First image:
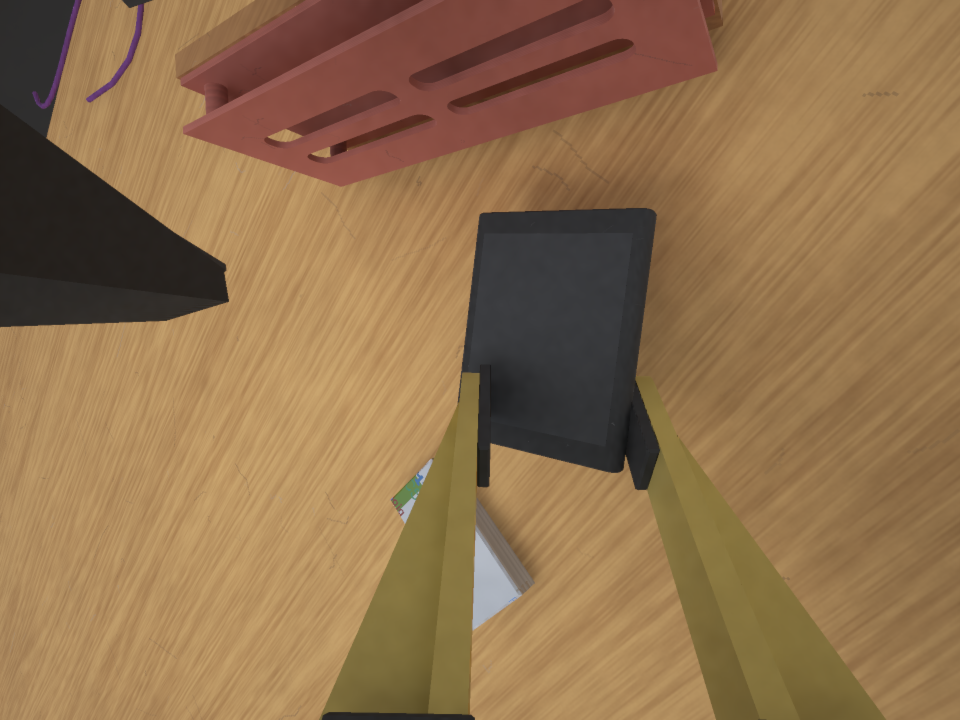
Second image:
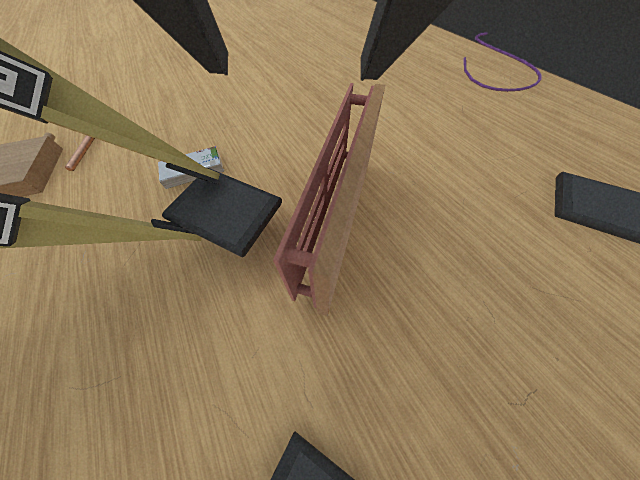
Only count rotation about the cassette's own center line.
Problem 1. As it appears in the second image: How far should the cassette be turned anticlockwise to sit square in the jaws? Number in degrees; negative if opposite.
31

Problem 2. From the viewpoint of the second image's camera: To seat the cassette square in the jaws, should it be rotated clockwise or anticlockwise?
Anticlockwise

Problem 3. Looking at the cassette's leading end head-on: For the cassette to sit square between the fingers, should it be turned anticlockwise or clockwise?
Anticlockwise
